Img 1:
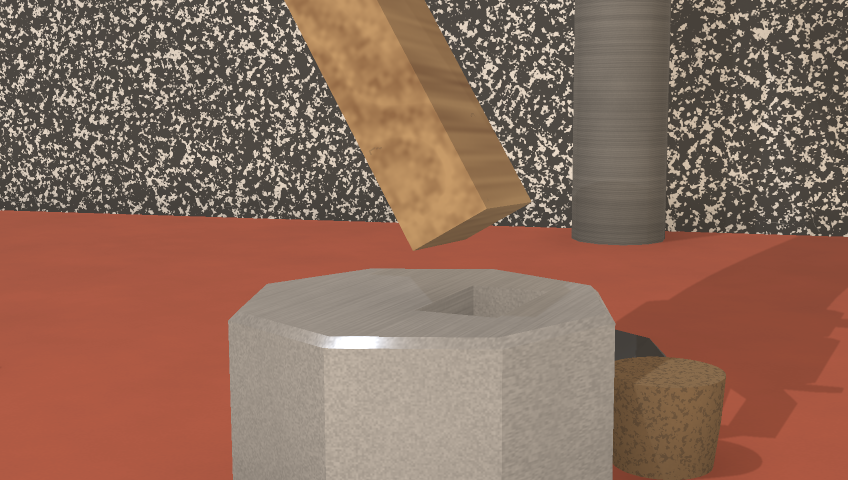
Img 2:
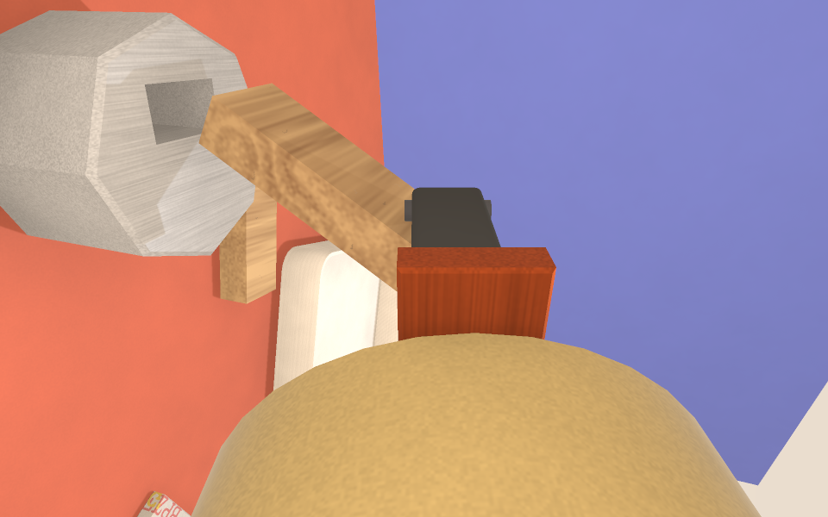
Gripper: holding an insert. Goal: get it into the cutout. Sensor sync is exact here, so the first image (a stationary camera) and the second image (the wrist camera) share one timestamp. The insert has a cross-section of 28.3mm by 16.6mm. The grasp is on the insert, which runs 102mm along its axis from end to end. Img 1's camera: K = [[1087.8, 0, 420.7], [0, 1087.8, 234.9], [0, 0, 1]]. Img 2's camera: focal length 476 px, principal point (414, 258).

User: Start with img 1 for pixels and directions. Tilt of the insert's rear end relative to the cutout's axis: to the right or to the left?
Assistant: Left

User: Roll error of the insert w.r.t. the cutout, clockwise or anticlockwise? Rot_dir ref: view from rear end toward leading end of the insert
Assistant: Anticlockwise

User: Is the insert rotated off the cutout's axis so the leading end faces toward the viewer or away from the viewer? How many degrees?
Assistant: 14° toward

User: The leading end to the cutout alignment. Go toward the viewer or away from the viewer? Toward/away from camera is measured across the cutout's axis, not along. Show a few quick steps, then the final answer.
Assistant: Img 1: leading end at (475, 225), cutout at (484, 300)
Img 2: leading end at (237, 111), cutout at (185, 109)
Let g be the gap along the axis, d the offset away from img 1's camera, and s the offset to the right in img 1
s ≈ -1.8 mm
In img 1 it looks 14.6 mm out along the axis: 0.98 g + 0.19 d = 14.6
In img 2 it looks 14.7 mm out along the axis: 0.75 g - 0.56 d - 0.35 s = 14.7
Solving: g = 15.7 mm, d = -4.1 mm
Answer: Away
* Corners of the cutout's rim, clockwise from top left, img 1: (414, 310), (473, 285), (548, 291), (497, 317)
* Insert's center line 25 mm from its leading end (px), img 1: (416, 113)
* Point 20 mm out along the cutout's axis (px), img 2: (239, 113)
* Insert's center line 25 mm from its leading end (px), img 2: (299, 158)
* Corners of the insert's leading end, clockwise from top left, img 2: (212, 95), (271, 83), (256, 124), (198, 143)
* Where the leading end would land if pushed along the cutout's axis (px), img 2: (195, 108)
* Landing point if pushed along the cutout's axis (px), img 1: (475, 304)

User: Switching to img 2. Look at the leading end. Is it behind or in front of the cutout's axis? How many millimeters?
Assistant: 4.4 mm behind
